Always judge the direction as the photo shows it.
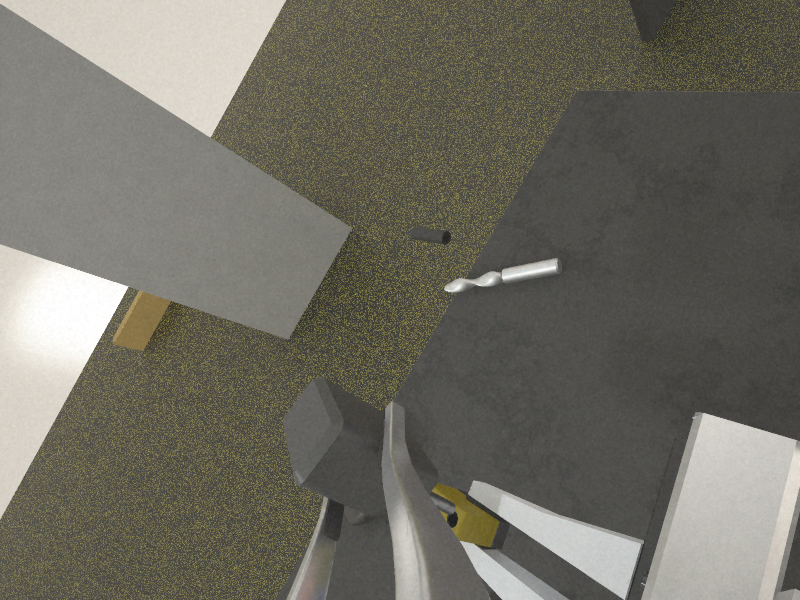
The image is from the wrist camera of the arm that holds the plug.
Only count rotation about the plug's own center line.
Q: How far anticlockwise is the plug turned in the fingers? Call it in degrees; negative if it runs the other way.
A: +17
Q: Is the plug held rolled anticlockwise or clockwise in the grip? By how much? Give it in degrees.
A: anticlockwise, 17°
